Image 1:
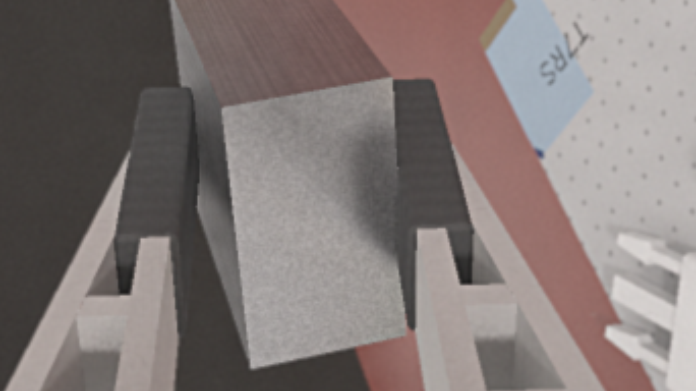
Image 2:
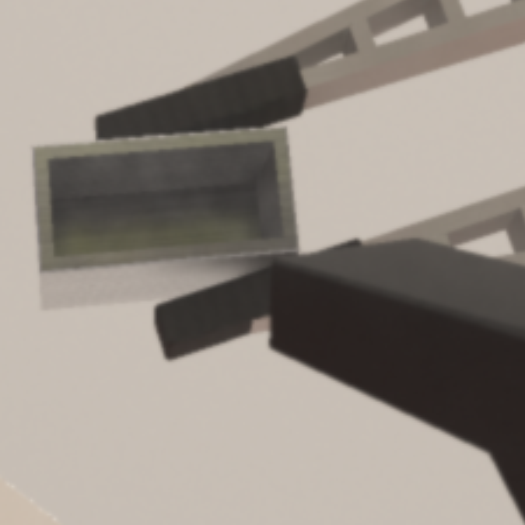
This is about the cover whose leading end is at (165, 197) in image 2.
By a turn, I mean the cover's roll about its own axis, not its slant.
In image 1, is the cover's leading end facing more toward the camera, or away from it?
away
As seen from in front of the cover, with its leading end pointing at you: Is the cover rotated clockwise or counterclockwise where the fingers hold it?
clockwise
